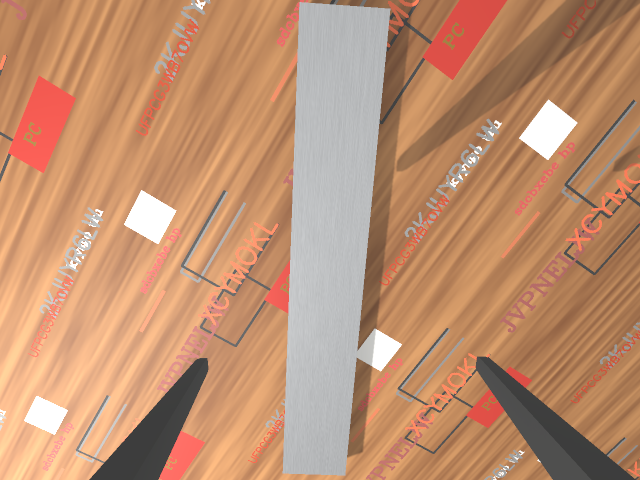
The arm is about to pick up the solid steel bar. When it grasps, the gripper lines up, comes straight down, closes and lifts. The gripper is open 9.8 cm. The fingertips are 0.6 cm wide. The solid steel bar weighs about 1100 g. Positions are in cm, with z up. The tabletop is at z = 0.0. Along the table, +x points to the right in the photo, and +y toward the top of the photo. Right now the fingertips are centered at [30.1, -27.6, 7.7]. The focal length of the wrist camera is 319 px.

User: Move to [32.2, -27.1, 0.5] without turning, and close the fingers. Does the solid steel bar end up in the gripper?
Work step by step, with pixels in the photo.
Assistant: Open fingertips: [285, 278] and [453, 277]
Their height above the table: 0.5 cm
Way in: clear.
The fingers overlap it by 0.7 cm from their tips.
Width at the pads: 4.1 cm
Once gripped, the pads press on it head-on.
Weight: about 1100 g
Center of mass: [326, 279], 0.3 cm horizontally from the middle of where it's gripped
The pads can hold that.
Answer: Yes.
